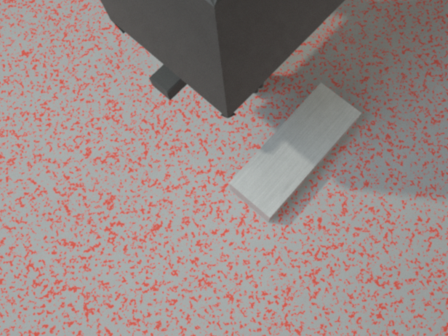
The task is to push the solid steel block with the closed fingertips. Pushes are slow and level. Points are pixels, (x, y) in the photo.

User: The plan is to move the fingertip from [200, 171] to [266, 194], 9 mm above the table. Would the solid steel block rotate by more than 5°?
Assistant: Yes.
